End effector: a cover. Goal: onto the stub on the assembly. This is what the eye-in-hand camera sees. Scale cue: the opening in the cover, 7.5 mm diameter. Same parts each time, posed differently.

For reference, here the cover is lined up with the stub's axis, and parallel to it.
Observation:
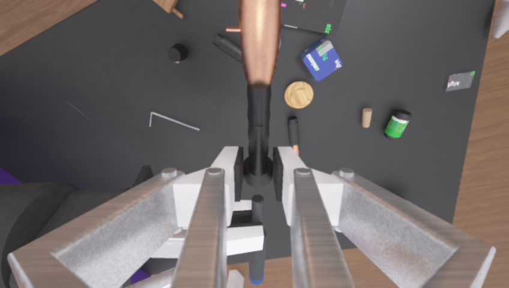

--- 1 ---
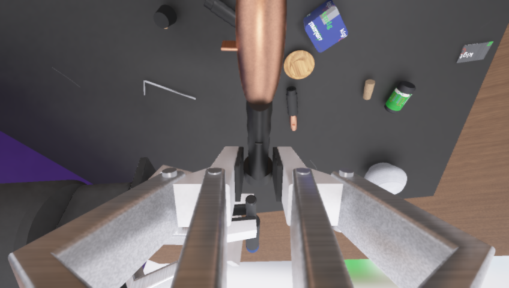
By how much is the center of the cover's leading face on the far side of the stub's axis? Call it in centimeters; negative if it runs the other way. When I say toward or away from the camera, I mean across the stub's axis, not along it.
0.25

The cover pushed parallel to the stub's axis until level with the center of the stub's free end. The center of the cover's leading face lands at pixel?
[257, 195]

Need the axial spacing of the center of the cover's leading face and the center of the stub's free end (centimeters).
2.58 cm

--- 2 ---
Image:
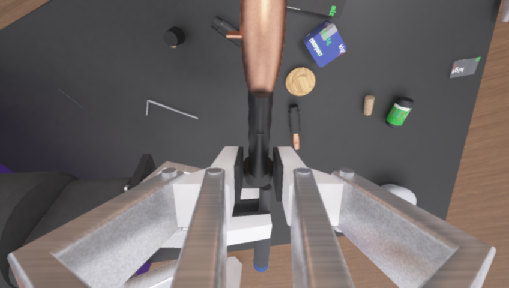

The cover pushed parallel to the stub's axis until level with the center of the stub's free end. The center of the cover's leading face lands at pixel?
[257, 186]

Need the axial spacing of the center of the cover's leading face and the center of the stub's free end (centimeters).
0.91 cm

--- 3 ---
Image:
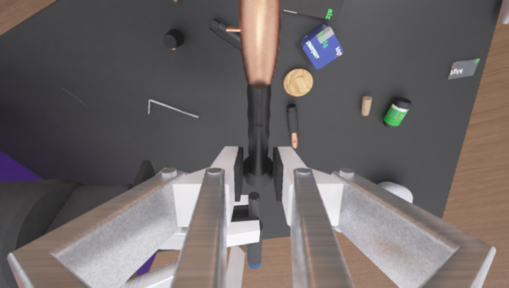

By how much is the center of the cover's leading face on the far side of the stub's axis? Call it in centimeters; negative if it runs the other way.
-0.23

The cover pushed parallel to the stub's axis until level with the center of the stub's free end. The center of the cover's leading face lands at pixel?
[257, 199]

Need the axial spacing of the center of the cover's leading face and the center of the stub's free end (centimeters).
2.16 cm

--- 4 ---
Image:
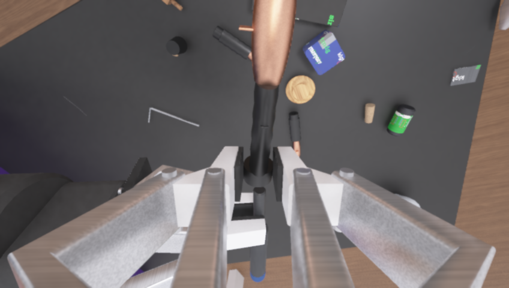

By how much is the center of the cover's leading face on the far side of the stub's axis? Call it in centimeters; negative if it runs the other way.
0.12

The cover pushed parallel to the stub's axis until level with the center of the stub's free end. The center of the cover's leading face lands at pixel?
[257, 188]

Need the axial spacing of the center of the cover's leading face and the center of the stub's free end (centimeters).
0.92 cm
